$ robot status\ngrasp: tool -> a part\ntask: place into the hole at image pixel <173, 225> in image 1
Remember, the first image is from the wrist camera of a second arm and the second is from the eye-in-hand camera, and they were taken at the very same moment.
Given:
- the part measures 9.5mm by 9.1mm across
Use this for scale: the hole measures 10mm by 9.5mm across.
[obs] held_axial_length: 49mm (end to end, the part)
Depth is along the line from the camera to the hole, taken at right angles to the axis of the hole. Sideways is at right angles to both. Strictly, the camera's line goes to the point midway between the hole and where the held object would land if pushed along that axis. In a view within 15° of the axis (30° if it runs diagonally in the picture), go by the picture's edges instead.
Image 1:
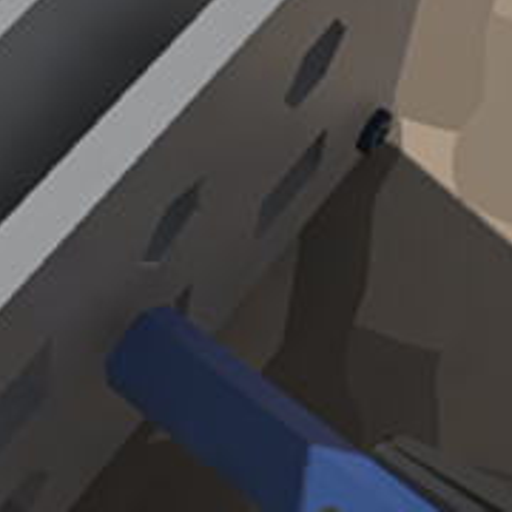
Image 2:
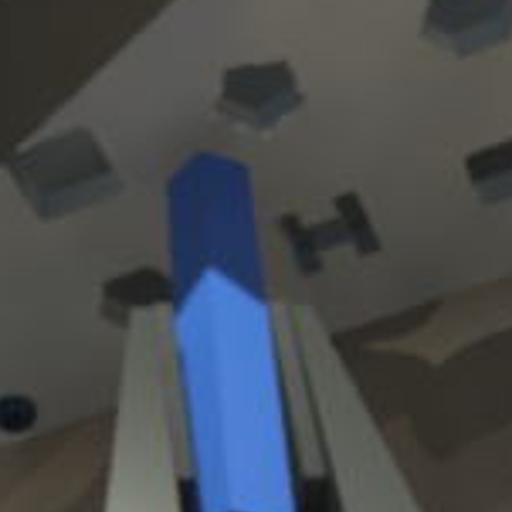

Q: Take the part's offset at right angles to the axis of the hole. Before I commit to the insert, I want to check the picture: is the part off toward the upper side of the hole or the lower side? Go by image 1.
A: It's off toward the lower side in the picture.

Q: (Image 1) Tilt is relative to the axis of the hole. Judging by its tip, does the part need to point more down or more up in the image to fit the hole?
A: down

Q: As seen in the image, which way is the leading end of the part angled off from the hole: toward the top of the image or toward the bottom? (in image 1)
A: top
